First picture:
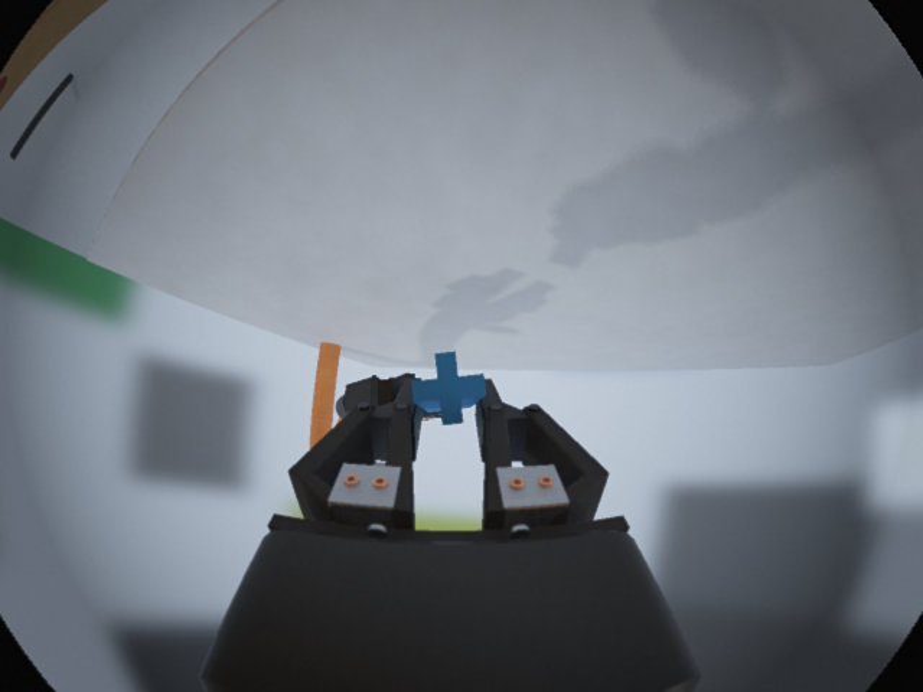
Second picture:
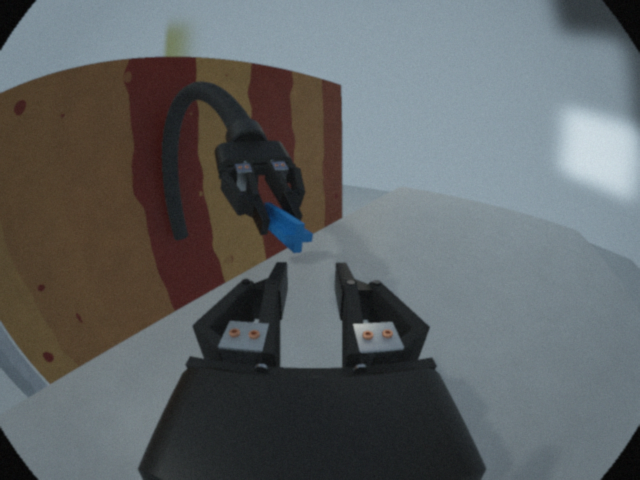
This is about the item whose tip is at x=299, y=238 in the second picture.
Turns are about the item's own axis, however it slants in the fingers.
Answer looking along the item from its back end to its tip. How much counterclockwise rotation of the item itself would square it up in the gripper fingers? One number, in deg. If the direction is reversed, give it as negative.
-7
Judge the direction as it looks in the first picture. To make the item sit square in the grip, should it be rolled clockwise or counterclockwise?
Clockwise
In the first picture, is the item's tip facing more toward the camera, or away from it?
Away
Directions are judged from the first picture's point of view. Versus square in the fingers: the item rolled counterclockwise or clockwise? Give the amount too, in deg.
Counterclockwise, 7°
